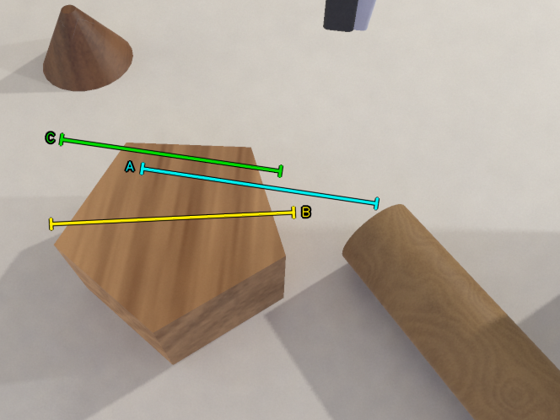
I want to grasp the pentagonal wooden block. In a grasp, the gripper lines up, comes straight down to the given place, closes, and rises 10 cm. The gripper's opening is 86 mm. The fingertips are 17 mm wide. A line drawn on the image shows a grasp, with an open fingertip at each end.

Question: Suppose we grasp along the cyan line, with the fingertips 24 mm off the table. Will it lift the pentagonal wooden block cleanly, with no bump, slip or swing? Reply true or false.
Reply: false
